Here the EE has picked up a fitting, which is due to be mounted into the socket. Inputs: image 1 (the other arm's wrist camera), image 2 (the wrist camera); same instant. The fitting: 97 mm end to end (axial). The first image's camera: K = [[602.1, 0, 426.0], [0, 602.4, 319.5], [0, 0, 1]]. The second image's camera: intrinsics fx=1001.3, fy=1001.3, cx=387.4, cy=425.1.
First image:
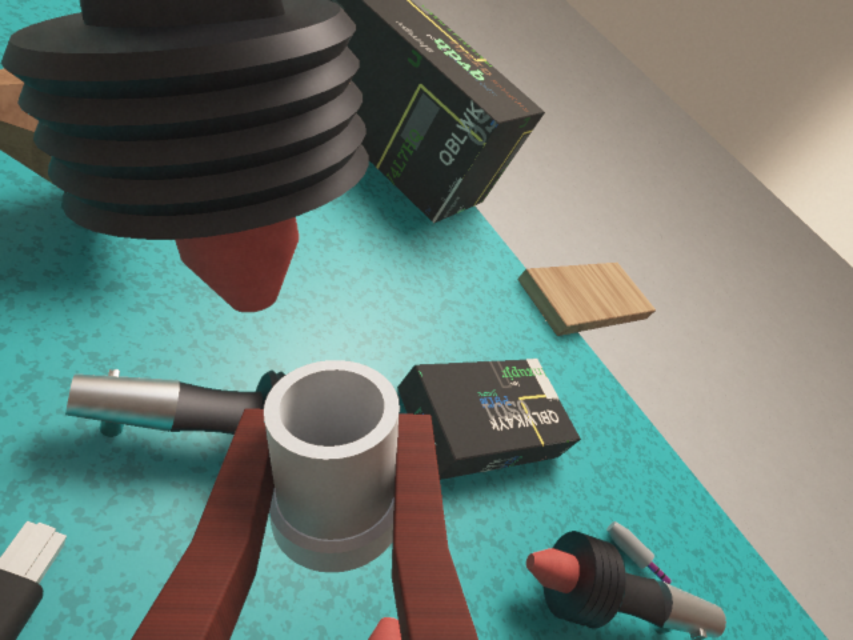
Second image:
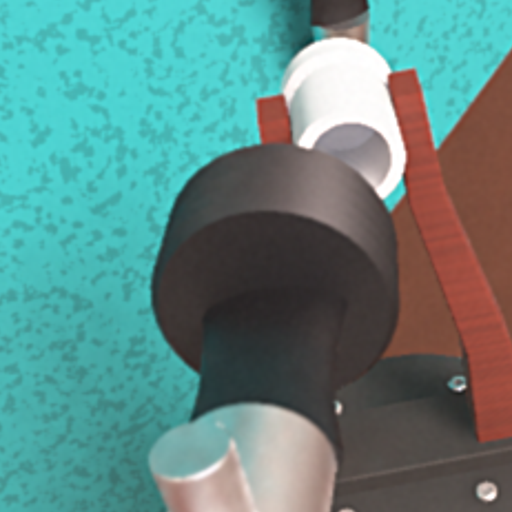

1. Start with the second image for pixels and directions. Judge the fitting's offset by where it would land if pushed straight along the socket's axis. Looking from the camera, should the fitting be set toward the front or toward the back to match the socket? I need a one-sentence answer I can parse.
It should be set toward the back.
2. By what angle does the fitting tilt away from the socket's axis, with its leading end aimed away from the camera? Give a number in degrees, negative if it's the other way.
3
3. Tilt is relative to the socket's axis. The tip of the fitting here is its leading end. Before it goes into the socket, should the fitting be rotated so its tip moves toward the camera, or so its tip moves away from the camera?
It should be rotated so its tip moves toward the camera.
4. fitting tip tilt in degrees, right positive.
6
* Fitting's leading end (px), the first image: [254, 299]
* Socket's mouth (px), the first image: [332, 405]
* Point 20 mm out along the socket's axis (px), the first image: [327, 294]
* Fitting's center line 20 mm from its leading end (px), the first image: [219, 156]
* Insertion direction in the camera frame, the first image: [-0.07, 0.78, 0.62]
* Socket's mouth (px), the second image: [350, 161]
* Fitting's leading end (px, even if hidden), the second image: [290, 191]
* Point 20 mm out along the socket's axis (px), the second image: [362, 222]
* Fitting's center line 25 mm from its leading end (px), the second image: [279, 275]
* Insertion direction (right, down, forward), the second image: [-0.12, -0.68, 0.72]
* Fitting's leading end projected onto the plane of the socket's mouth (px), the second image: [285, 147]
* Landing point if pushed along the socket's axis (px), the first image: [265, 378]
